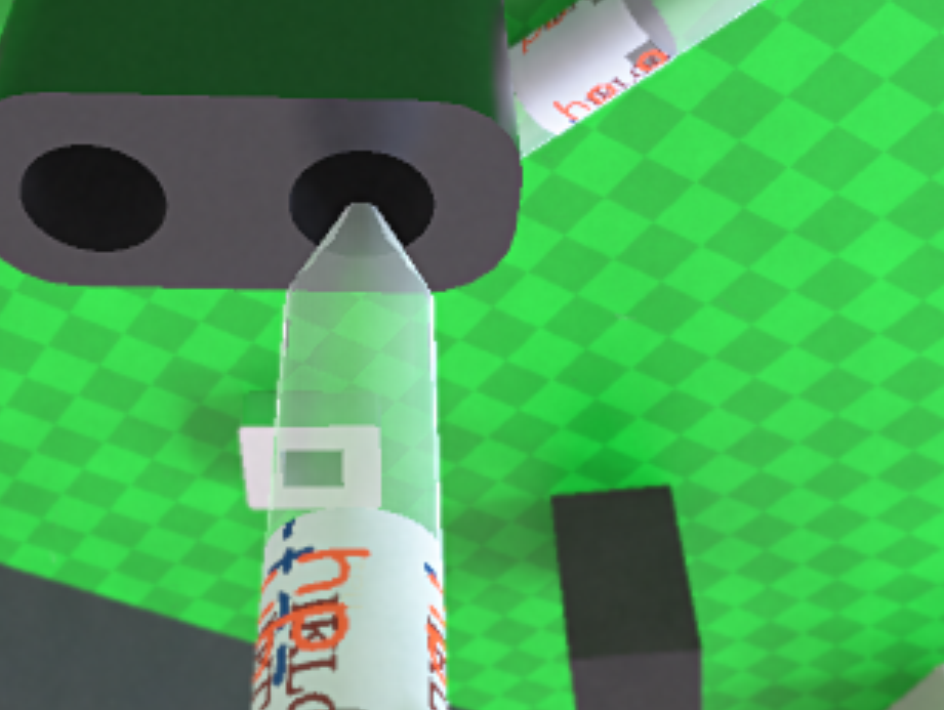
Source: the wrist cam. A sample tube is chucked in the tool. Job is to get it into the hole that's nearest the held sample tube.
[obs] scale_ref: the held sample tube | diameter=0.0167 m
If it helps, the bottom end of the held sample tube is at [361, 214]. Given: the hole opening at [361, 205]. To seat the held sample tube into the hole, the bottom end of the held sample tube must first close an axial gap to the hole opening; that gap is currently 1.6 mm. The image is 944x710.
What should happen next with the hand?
It's lined up and straight, so slide it straight in.
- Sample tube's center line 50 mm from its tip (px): [352, 585]
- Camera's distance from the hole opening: 16.1 cm
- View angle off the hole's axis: 43 deg
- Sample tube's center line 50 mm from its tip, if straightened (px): [353, 585]
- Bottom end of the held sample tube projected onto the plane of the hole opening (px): [361, 205]
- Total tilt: 0 deg
